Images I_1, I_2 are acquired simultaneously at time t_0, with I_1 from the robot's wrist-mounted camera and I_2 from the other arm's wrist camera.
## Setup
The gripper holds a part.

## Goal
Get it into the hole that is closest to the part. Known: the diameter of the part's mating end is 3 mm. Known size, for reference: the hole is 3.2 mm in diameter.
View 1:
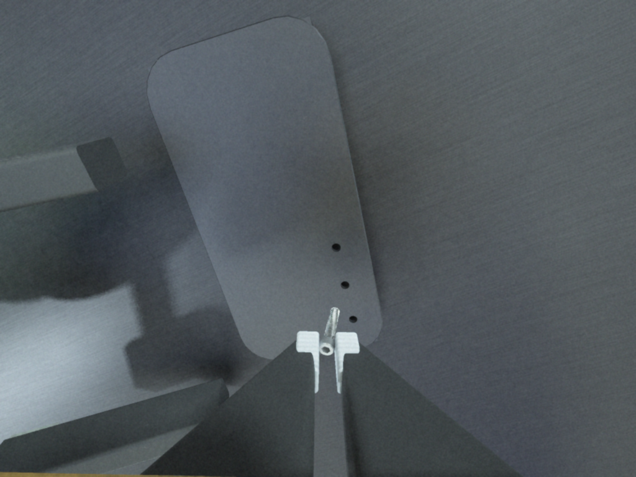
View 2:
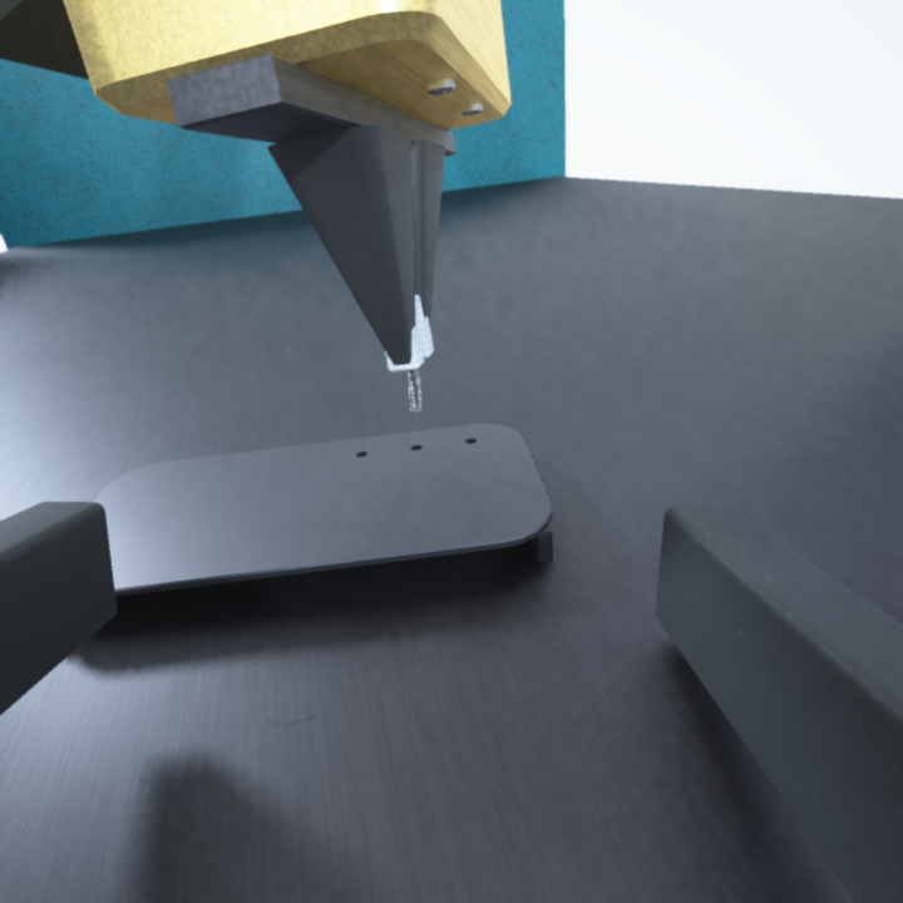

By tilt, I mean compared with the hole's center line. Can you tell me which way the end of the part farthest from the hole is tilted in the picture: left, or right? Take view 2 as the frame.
Right
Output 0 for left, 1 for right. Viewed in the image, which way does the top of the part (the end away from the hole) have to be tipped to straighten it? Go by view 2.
0
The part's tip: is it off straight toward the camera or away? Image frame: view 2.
Away, by 8°.
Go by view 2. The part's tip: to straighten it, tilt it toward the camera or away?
Toward, by 8°.
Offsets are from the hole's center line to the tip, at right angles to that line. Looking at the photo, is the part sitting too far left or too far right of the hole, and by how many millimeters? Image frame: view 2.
Too far right, 1.3 mm
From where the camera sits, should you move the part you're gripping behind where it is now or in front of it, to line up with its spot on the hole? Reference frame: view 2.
Behind
